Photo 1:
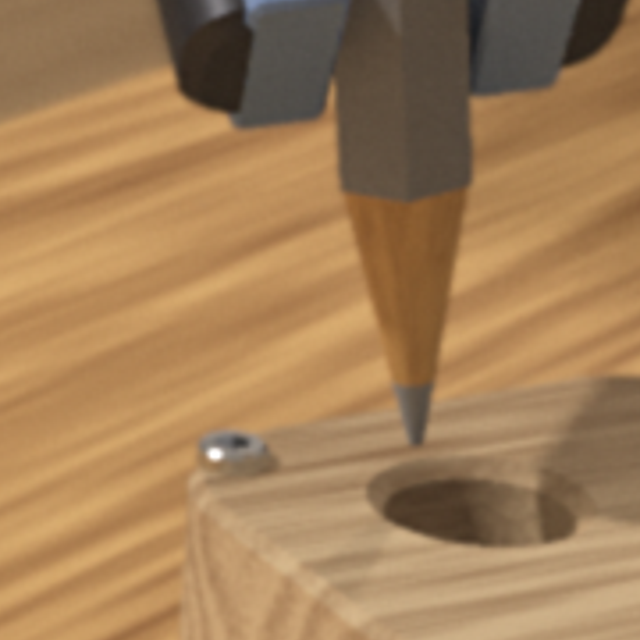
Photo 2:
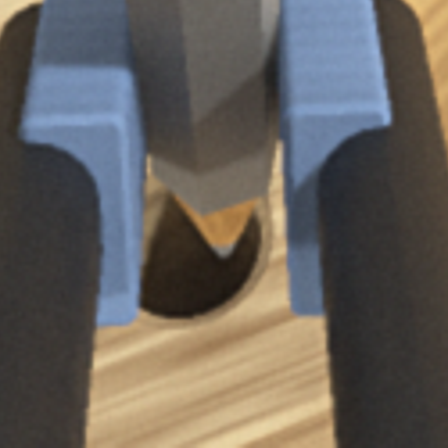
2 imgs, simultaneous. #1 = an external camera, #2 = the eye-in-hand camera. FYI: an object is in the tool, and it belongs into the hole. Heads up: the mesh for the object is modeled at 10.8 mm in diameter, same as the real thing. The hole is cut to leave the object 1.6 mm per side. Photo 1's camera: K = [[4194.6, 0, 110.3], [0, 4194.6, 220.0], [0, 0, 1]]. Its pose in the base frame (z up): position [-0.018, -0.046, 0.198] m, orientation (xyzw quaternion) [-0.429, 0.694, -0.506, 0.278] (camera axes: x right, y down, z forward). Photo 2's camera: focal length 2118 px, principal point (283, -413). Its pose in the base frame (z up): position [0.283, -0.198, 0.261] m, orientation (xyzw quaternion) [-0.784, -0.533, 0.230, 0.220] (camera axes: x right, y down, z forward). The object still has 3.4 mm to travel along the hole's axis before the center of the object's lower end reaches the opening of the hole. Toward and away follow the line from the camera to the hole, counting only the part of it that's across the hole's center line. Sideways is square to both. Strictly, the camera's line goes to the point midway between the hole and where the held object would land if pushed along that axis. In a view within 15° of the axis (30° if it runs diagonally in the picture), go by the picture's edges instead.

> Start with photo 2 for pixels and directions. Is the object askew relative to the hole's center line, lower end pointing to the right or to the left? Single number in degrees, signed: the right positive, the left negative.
-7
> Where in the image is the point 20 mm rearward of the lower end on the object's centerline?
(216, 156)
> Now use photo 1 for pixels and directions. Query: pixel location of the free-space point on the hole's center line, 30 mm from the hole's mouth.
(515, 103)
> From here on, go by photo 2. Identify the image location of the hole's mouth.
(180, 234)
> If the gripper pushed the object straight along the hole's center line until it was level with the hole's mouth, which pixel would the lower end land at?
(229, 263)
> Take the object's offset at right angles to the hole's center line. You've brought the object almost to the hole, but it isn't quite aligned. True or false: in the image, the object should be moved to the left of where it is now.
True
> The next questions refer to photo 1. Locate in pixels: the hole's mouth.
(481, 500)
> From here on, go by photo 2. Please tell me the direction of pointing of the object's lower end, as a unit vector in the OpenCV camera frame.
[0.01, 0.62, 0.79]
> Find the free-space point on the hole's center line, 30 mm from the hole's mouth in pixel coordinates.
(116, 99)
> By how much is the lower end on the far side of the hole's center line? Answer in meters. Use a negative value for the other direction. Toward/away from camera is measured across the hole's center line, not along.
-0.004
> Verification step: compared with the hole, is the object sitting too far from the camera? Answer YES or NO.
NO
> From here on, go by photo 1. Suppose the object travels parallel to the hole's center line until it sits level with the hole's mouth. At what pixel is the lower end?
(412, 486)
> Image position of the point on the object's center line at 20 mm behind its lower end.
(405, 185)
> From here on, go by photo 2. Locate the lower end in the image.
(223, 250)
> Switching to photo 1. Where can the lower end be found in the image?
(416, 443)
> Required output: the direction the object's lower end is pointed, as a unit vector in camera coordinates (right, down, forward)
[0.06, 0.92, 0.38]
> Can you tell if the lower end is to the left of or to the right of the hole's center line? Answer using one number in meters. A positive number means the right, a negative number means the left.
-0.005
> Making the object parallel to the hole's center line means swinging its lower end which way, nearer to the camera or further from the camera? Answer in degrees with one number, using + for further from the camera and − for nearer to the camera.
-3
